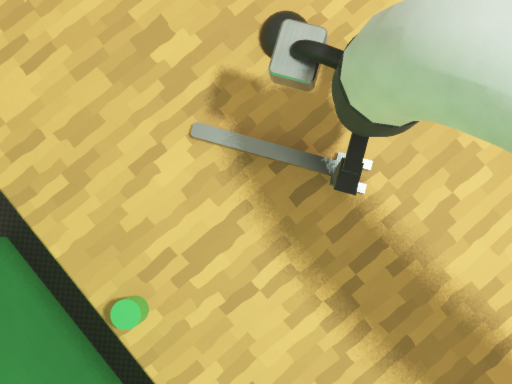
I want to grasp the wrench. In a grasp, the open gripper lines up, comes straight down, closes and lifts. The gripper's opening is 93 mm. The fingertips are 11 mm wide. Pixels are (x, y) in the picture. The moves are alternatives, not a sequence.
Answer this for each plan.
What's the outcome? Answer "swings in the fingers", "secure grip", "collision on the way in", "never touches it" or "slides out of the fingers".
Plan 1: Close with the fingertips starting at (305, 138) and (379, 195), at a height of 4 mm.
secure grip
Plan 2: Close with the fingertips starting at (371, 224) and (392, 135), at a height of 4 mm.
never touches it
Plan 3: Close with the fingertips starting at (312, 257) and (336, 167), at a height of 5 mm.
collision on the way in
